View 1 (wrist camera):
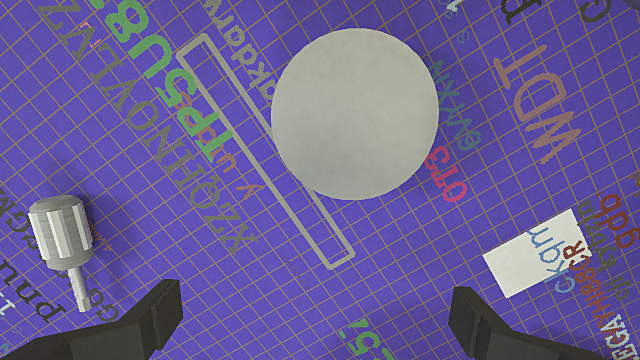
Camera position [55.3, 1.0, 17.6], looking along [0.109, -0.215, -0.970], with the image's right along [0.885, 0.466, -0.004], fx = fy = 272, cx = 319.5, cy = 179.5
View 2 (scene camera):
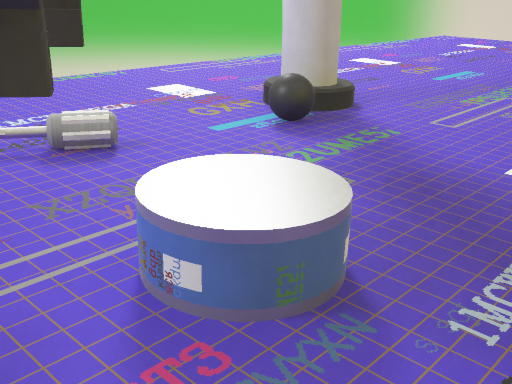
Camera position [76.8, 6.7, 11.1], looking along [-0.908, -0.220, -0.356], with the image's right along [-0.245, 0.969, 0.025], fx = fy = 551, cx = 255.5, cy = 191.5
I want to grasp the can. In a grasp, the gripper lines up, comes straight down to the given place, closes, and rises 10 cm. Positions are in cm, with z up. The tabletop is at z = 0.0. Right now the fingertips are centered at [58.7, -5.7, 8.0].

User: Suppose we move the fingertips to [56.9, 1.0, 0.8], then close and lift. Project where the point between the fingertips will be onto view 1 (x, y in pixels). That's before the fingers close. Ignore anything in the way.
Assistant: [344, 125]

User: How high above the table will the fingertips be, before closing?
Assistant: 0.8 cm

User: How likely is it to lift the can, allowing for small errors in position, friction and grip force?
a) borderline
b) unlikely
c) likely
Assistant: c
